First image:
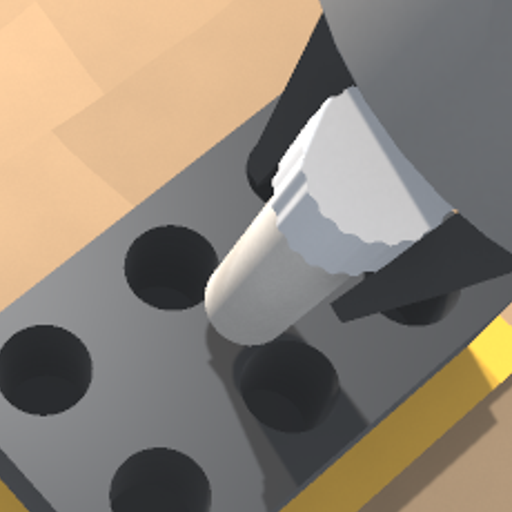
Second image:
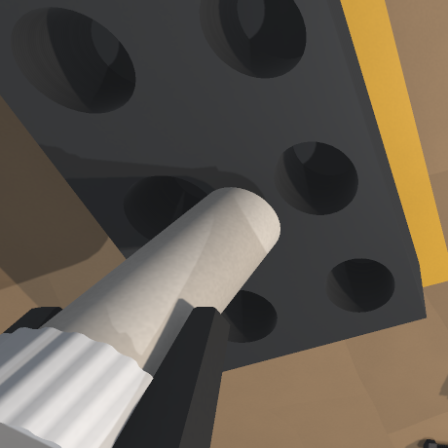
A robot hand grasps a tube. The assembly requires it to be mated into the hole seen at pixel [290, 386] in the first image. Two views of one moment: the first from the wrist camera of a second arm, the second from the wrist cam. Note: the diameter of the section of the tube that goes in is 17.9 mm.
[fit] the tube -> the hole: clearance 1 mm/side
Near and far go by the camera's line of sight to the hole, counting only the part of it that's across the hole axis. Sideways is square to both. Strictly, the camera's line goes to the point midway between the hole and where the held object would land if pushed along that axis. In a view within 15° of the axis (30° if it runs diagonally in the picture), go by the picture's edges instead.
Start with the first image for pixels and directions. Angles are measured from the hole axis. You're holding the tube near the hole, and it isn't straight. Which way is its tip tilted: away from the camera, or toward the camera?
away
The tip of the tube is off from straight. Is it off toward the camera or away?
away
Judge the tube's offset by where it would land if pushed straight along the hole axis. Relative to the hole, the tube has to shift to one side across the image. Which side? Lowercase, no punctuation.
right
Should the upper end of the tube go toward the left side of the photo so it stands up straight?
Yes
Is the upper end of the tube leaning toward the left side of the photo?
No
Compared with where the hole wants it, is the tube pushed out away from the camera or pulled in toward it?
Pushed out
